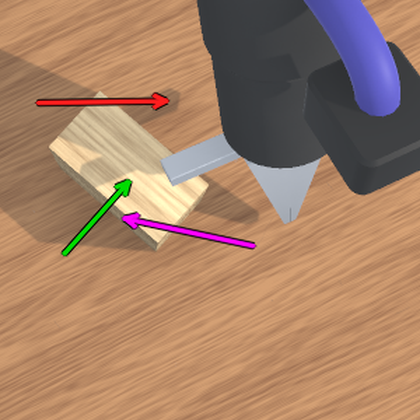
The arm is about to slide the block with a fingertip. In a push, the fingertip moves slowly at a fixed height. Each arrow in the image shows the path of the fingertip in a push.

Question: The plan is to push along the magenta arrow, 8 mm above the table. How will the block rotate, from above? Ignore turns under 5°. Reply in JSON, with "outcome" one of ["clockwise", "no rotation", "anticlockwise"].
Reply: {"outcome": "clockwise"}
